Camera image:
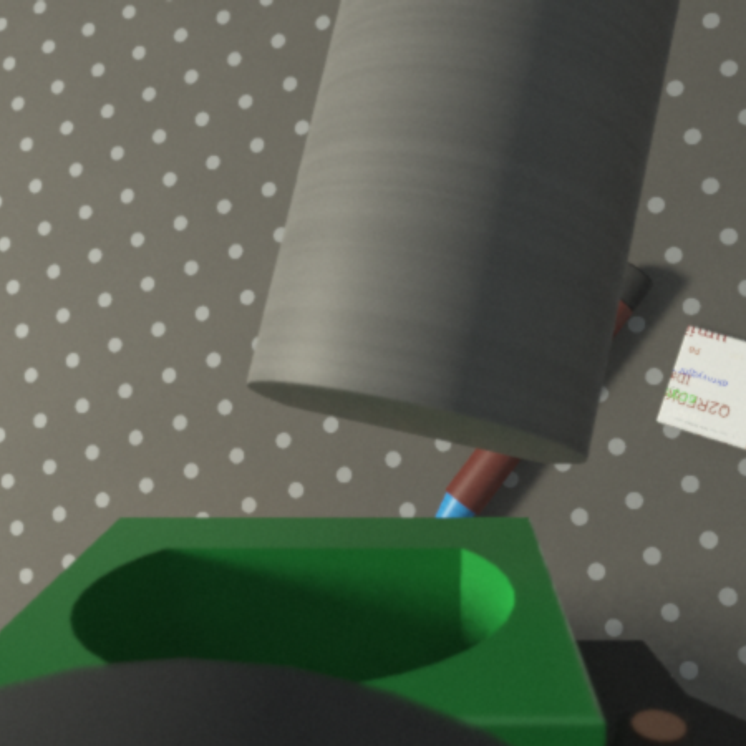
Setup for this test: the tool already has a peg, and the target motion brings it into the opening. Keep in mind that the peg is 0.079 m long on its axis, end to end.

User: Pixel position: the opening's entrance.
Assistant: (298, 591)
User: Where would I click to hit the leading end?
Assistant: (416, 425)
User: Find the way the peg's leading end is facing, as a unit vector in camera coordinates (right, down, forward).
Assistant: [-0.22, 0.97, -0.12]
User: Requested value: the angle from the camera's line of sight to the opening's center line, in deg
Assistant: 69
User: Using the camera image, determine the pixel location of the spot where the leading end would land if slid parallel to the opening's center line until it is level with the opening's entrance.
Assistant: (416, 551)
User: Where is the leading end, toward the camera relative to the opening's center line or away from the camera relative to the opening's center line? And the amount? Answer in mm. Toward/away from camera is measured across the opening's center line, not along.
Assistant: 11.4 mm away
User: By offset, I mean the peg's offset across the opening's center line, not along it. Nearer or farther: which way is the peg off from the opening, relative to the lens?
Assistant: Farther
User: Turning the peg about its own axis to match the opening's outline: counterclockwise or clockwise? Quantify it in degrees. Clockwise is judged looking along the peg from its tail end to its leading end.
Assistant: 0°
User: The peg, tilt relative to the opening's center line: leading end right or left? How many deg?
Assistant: 14° left
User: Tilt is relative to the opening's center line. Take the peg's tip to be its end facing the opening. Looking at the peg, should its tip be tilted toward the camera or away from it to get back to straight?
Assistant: away
